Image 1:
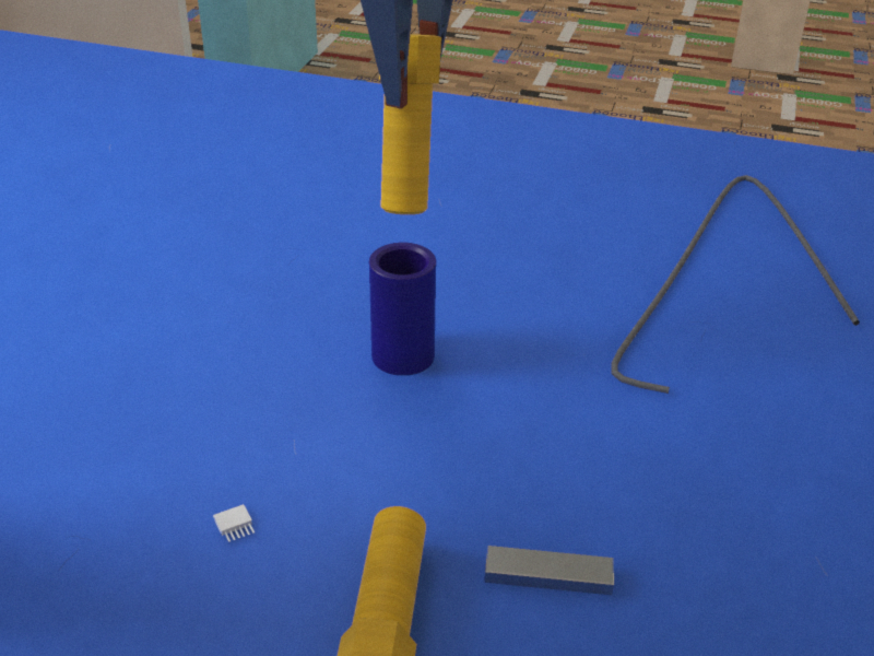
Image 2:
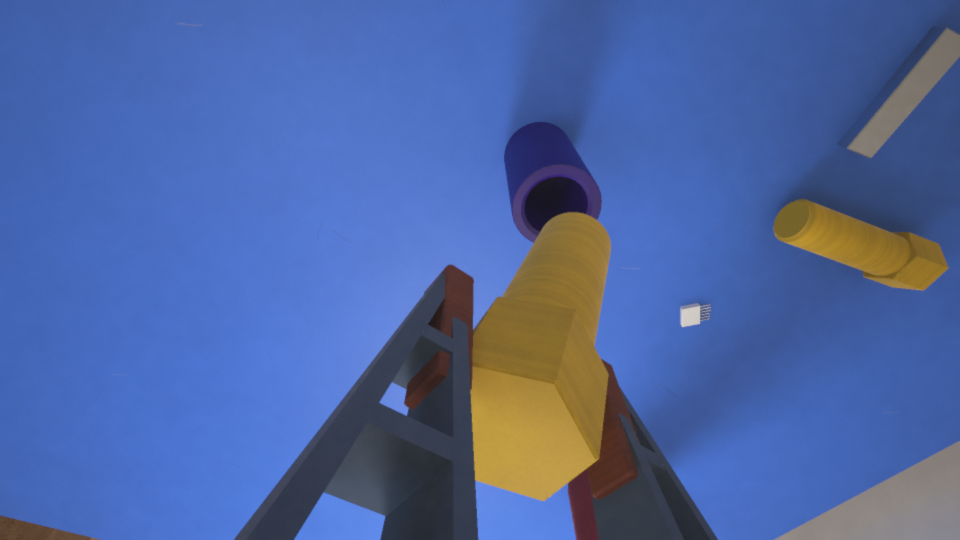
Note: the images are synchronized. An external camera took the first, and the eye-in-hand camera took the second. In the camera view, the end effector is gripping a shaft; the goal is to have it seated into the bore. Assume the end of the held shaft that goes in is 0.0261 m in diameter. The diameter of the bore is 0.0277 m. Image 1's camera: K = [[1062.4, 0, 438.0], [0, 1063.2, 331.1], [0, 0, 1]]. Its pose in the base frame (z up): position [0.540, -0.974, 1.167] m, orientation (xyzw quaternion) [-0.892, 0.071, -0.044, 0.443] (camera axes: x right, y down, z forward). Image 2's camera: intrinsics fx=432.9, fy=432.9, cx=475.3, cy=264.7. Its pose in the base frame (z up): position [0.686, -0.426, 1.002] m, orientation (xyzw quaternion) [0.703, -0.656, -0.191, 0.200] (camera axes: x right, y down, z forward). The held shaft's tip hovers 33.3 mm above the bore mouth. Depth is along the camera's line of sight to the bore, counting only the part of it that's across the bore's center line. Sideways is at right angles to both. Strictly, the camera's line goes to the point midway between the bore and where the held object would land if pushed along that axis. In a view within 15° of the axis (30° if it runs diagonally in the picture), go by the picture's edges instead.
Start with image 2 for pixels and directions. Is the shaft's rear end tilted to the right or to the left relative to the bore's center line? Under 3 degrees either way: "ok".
left

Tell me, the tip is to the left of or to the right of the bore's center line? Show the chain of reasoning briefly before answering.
Tip at (574, 244), bore at (556, 208)
Gap along the axis ≈ 33.3 mm
Pushed straight in, it lands at (560, 206)
Its miss has a component of 3.7 px to the right
Scale that way ≈ 2.37 px/mm
Offset = 3.7 / 2.37 = 1.6 mm
So: right

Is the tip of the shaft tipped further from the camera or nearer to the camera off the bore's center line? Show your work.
Tip at (574, 244)
50 mm back along its center line: (548, 312)
If it were straight, that would be at (608, 335)
The difference has a component of 32.7 px nearer to the camera
At about 2.85 px/mm, that's 32.7 / 2.85 = 11.5 mm
Its rear end leans asin(11.5 / 50) = 13° that way, so its tip points further from the camera
So: further

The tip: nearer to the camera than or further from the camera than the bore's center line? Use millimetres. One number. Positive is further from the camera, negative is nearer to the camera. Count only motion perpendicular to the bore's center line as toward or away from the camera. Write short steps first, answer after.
Image 2: tip at (574, 244), bore at (556, 208)
Image 1: tip at (404, 211), bore at (402, 259)
Let g be the gap along the axis, d the offset away from image 2's camera, and s the offset to the right in image 2
s ≈ 1.6 mm
In image 2 it looks 14.7 mm out along the axis: 0.45 g + 0.9 d - 0.01 s = 14.7
In image 1 it looks 27.2 mm out along the axis: 0.84 g - 0.32 d - 0.45 s = 27.2
Solving: g = 33.2 mm, d = -0.2 mm
So: -0.2
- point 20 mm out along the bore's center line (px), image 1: (402, 230)
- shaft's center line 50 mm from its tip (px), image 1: (407, 120)
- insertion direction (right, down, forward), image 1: [-0.02, 0.80, 0.60]
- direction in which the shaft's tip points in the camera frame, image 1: [-0.05, 0.95, 0.30]
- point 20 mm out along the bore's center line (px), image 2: (564, 229)
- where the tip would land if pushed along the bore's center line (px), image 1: (404, 261)

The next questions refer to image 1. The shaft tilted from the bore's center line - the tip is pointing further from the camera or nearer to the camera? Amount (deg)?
nearer, 20 degrees

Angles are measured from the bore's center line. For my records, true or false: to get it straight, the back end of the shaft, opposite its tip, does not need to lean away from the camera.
True
